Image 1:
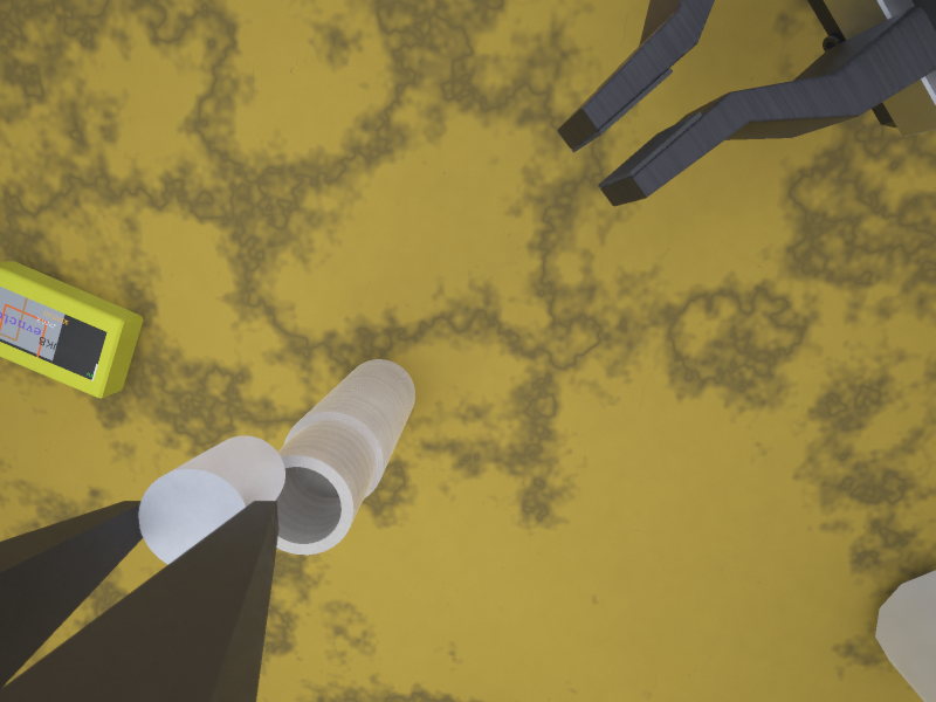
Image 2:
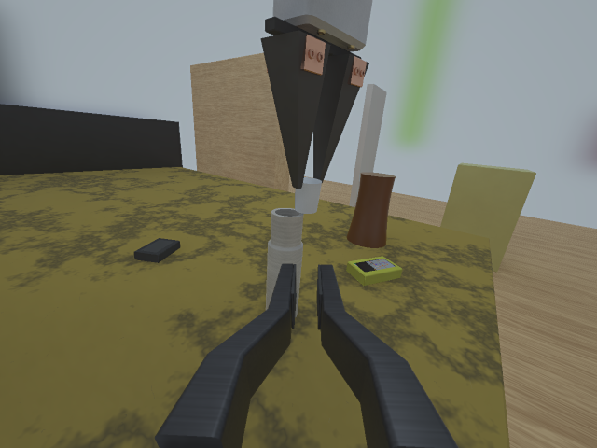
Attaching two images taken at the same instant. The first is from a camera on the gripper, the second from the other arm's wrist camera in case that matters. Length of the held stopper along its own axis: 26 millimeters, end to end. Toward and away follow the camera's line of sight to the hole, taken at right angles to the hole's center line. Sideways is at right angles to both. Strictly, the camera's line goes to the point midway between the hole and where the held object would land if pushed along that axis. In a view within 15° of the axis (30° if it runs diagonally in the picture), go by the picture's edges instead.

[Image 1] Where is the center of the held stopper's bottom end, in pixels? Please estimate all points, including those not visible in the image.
(246, 472)

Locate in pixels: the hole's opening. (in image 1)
(299, 506)

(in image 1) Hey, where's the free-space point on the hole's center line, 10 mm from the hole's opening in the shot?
(285, 526)

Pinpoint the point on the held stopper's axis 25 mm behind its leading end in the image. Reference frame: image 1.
(196, 519)

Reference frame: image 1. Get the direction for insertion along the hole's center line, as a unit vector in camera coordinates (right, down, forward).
[0.05, -0.21, 0.98]

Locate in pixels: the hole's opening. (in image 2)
(287, 212)

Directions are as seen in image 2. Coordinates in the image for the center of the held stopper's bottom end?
(305, 209)

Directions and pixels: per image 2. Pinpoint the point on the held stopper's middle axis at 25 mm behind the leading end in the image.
(308, 181)

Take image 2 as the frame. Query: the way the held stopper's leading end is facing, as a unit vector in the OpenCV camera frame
[-0.08, 0.91, 0.40]

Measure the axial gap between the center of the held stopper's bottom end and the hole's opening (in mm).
3 mm

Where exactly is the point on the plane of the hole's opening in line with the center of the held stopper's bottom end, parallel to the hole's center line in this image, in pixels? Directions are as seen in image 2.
(305, 213)

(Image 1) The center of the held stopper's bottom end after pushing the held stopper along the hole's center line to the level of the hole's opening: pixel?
(252, 467)

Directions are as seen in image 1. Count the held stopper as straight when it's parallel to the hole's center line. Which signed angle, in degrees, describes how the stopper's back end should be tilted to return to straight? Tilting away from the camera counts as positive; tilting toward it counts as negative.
+4.0°

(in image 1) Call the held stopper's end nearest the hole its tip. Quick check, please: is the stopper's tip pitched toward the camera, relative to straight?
No

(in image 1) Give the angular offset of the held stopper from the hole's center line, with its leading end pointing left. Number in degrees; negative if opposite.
0.0

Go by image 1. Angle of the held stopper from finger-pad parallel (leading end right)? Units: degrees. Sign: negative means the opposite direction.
0.0
